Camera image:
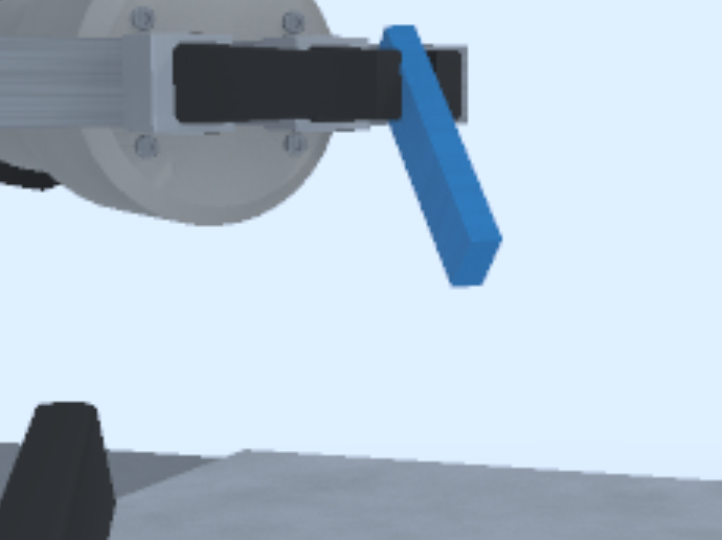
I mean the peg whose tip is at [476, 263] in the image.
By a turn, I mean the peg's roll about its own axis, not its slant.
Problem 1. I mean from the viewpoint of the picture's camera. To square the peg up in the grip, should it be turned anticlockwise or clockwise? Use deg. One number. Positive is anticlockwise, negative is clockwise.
-7
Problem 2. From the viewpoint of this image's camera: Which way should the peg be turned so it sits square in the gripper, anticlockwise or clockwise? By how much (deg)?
7° clockwise
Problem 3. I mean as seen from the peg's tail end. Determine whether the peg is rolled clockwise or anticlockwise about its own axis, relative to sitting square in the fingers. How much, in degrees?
7° clockwise
